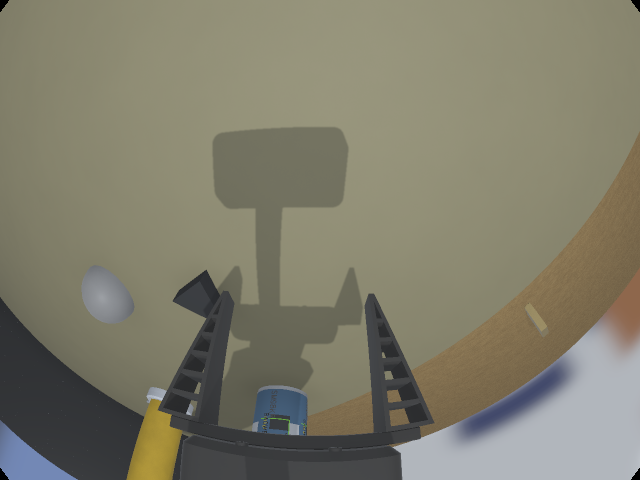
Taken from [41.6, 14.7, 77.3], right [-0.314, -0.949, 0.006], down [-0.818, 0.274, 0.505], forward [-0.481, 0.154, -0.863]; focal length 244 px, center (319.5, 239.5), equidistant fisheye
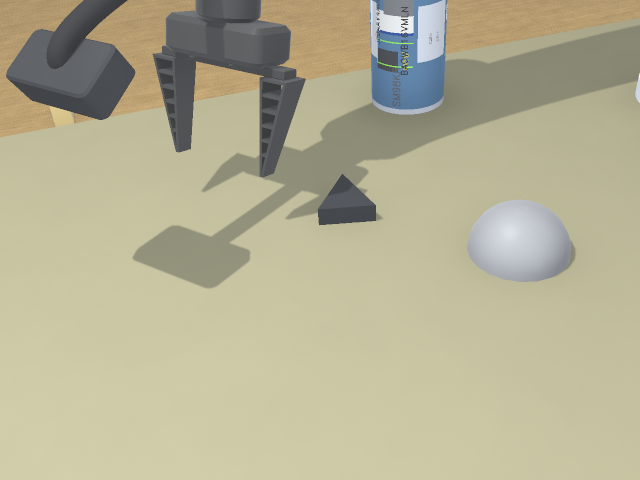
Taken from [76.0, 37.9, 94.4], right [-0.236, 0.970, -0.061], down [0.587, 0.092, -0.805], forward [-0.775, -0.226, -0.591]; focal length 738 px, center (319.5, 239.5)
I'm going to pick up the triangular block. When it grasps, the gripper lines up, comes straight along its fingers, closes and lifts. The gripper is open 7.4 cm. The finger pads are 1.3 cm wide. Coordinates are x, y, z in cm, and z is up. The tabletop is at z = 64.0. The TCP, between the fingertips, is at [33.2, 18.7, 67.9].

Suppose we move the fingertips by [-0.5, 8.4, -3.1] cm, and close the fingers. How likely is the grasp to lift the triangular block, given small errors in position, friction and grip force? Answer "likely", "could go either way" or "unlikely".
likely

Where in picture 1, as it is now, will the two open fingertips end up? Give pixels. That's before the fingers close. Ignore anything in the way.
[164, 292] and [246, 299]

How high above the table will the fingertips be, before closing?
0.8 cm

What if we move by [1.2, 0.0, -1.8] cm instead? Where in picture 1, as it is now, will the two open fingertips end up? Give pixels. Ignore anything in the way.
[230, 261] and [357, 263]

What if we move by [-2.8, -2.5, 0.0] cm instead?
[291, 321] and [413, 318]

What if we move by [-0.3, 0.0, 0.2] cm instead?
[233, 302] and [367, 305]
